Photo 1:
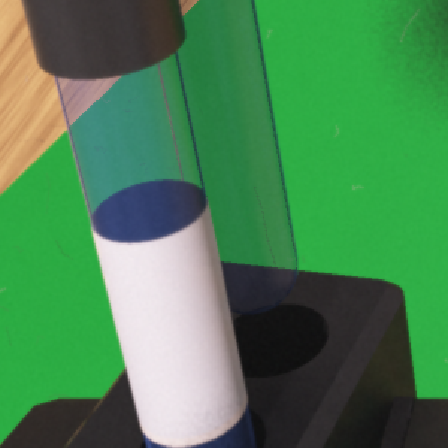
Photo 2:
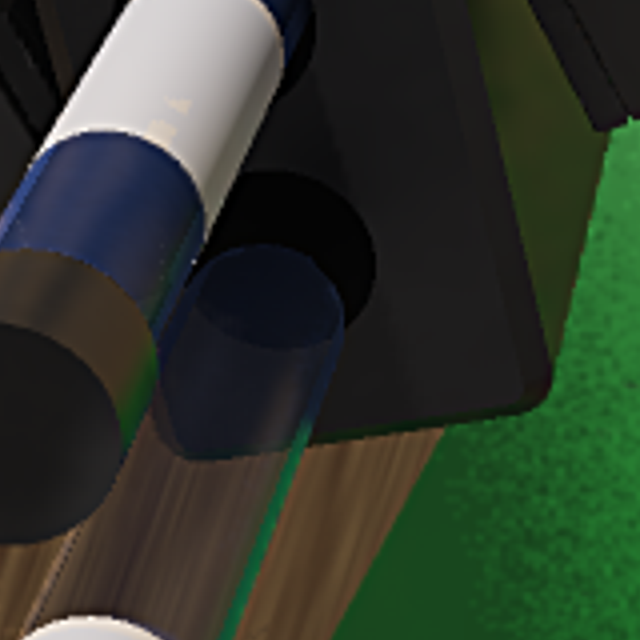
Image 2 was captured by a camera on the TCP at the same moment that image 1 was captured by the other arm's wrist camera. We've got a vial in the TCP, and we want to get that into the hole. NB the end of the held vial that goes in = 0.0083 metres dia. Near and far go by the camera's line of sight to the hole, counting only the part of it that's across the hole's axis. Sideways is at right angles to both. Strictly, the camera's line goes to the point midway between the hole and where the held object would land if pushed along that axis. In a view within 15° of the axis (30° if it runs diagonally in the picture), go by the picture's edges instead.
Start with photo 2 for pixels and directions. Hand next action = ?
It's lined up and straight, so slide it straight in.
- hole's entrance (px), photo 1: (271, 339)
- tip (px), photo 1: (257, 303)
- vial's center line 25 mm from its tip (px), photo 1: (211, 58)
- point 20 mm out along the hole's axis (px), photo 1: (237, 153)
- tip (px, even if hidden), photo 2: (275, 292)
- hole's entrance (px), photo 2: (277, 260)
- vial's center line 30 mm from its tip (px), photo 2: (146, 595)
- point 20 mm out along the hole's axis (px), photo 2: (199, 445)
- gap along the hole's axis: 4 mm
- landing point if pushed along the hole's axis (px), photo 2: (289, 257)
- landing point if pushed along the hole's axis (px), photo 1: (264, 339)
